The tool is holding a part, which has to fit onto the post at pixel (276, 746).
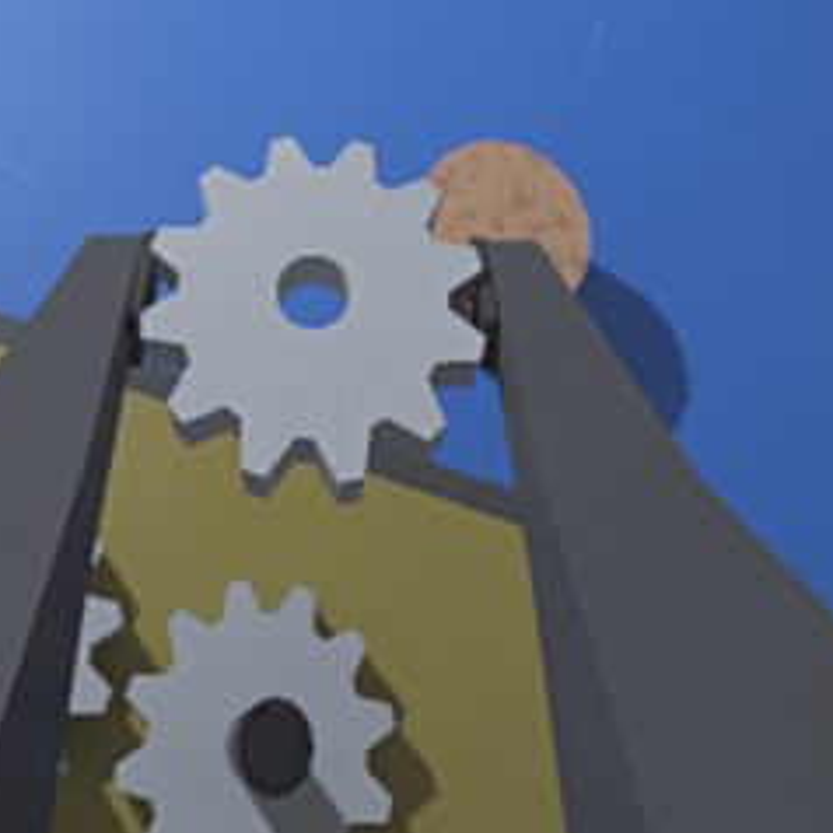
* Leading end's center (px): (312, 320)
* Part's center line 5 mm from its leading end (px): (313, 302)
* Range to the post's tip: 15.3 cm
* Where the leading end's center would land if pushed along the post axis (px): (305, 346)

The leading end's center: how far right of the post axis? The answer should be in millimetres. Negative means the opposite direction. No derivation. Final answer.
3.2

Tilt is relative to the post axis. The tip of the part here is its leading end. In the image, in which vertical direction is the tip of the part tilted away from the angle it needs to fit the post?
Down

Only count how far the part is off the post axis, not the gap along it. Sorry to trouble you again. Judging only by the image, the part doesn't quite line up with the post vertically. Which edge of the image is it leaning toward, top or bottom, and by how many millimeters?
Top, 38.5 mm

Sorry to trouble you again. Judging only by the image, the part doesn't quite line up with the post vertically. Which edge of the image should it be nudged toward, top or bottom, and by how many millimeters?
Bottom, 38.5 mm
